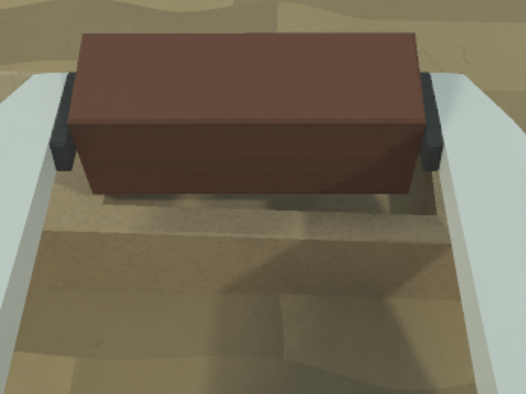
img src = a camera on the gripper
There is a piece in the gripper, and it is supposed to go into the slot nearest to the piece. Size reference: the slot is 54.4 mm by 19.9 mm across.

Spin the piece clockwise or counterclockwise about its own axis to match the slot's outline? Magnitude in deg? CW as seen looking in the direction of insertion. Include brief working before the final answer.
Across its lower end, its midline runs from (102, 152) to (400, 151)
Matched to the slot, that would run from (103, 146) to (400, 156)
So it's rolled about 2° counterclockwise
Answer: 2° clockwise
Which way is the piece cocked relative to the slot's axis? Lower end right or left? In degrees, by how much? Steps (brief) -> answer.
Lower end at (251, 151)
20 mm back along its center line: (248, 82)
If it were straight, that would be at (249, 61)
The difference has a component of 1.1 px left
At about 6.62 px/mm, that's 1.1 / 6.62 = 0.2 mm
Its upper end leans asin(0.2 / 20) = 1° that way, so its lower end points right
Answer: 1° right
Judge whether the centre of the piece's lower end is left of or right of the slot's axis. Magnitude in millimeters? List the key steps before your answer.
Lower end at (251, 151), slot at (271, 164)
Gap along the axis ≈ 3.3 mm
Pushed straight in, it lands at (251, 164)
Its miss has a component of 19.6 px left
Scale that way ≈ 5.85 px/mm
Offset = 19.6 / 5.85 = 3.4 mm
Answer: 3.4 mm left
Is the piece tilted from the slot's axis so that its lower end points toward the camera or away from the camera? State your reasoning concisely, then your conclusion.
Lower end at (251, 151)
20 mm back along its center line: (248, 82)
If it were straight, that would be at (249, 61)
The difference has a component of 18.1 px toward the camera
At about 4.38 px/mm, that's 18.1 / 4.38 = 4.1 mm
Its upper end leans asin(4.1 / 20) = 12° that way, so its lower end points away from the camera
Answer: away
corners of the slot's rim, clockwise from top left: (123, 119), (426, 128), (437, 215), (102, 204)
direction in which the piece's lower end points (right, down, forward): [0.00, 0.59, 0.81]
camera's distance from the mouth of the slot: 14.8 cm
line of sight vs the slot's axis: 42°
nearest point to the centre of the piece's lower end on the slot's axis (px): (271, 151)
